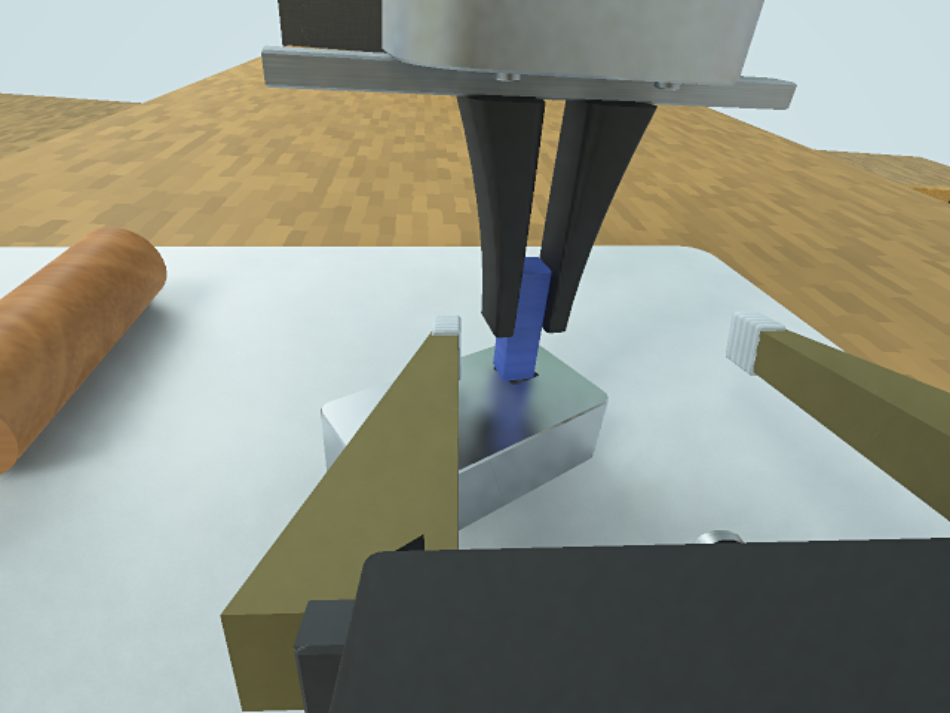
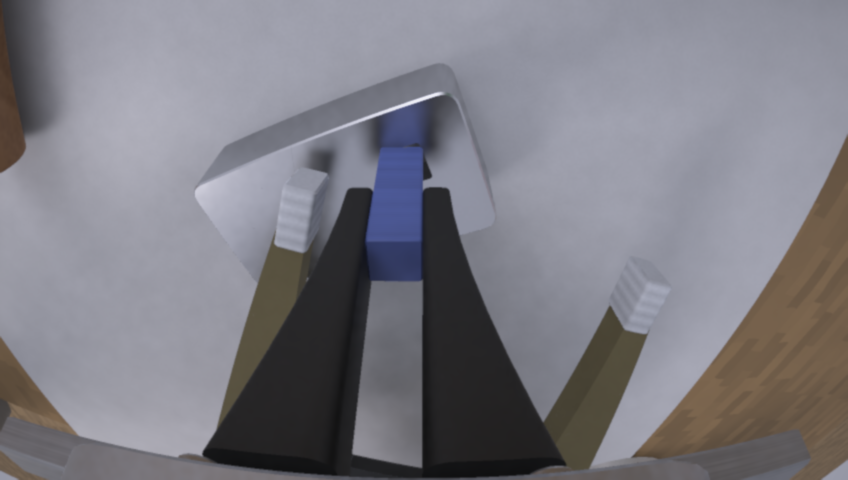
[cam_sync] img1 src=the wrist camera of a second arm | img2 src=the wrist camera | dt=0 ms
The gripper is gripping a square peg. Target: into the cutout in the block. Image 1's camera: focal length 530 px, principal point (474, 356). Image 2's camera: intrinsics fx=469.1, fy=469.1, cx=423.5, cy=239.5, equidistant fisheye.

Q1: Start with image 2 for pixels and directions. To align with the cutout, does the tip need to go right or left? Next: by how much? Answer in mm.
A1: right, 1 mm

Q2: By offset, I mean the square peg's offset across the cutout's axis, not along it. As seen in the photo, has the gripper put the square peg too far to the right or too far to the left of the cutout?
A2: It has put it too far to the left.

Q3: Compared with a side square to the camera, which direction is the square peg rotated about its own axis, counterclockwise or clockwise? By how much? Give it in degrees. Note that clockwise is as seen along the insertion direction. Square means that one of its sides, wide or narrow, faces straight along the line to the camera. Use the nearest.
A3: counterclockwise, 5 degrees

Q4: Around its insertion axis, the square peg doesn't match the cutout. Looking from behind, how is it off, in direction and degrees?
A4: Clockwise by 20°

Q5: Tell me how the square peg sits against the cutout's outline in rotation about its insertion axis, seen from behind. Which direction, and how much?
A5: Clockwise, 20 degrees
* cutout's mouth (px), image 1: (516, 371)
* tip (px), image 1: (512, 370)
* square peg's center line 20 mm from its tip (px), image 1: (521, 312)
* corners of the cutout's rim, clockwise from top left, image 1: (492, 367), (518, 358), (539, 375), (513, 385)
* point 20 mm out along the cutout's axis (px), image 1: (525, 313)
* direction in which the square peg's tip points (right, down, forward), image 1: [-0.08, 0.83, 0.56]
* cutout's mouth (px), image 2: (405, 166)
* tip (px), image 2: (402, 165)
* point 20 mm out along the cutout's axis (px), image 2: (402, 216)
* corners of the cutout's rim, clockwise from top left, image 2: (377, 155), (418, 142), (433, 177), (393, 189)
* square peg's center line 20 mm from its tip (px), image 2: (398, 214)
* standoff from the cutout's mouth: 0 mm
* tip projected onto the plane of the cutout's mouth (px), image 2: (402, 164)
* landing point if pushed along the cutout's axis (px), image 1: (512, 371)
